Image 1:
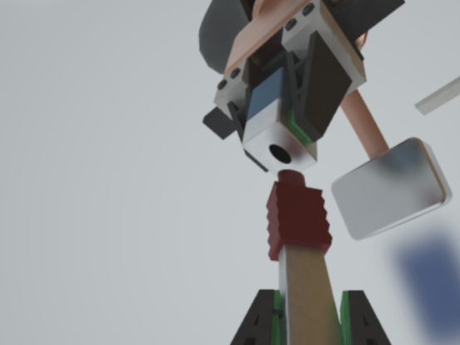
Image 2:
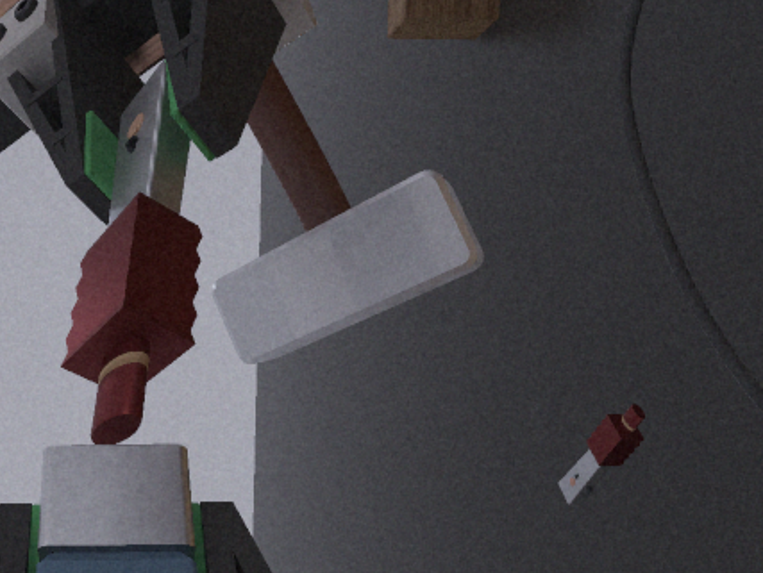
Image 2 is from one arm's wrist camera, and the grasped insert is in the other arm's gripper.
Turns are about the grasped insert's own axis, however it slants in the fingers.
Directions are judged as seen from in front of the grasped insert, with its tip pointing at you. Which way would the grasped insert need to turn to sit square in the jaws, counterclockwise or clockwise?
clockwise
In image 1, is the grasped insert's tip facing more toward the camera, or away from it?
away
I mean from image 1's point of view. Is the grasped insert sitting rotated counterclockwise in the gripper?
no
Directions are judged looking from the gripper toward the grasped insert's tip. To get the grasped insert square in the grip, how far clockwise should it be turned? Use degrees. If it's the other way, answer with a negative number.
-19
